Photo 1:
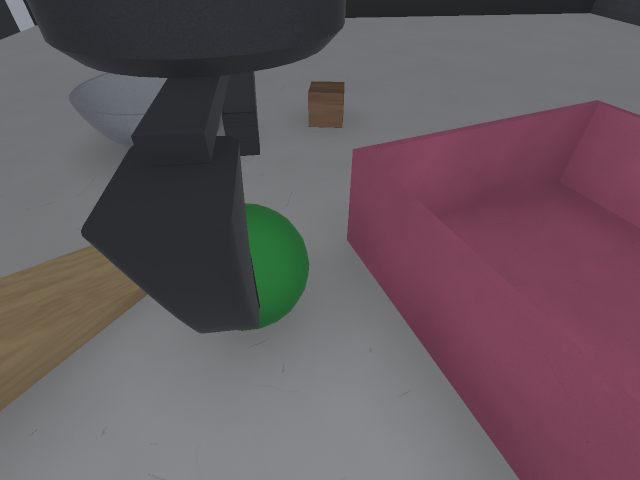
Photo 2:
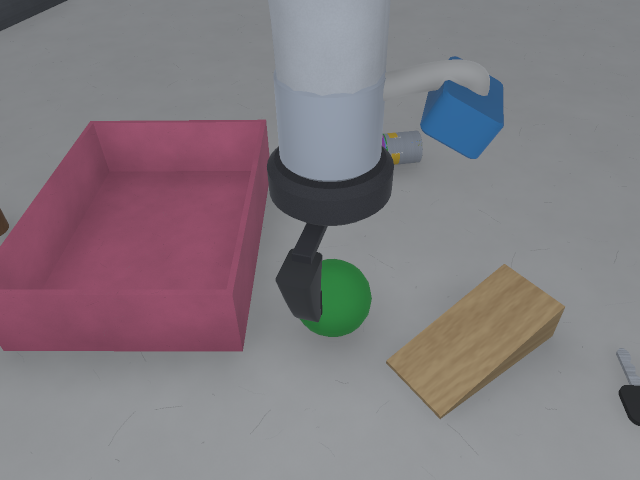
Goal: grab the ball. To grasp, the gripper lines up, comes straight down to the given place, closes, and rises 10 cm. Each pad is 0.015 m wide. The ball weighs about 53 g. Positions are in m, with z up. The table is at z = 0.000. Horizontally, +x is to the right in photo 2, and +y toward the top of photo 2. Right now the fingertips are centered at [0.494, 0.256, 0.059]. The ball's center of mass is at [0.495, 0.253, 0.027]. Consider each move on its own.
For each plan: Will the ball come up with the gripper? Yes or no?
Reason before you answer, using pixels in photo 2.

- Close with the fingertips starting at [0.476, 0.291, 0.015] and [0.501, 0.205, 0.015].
Open fingertips: [306, 272] and [343, 364]
Their height above the table: 0.015 m
Way in: clear.
The fingers overlap it by 0.040 m from their tips.
Width at the pads: 0.054 m
Once gripped, the pads press on it head-on.
Weight: about 53 g
Center of mass: [332, 297], 0.008 m horizontally from the middle of where it's gripped
The pads can hold that.
Answer: Yes

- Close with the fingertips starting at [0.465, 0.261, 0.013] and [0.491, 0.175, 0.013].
Open fingertips: [291, 302] and [327, 407]
Their height above the table: 0.013 m
Way in: a finger hits the ball at [299, 277].
Answer: No
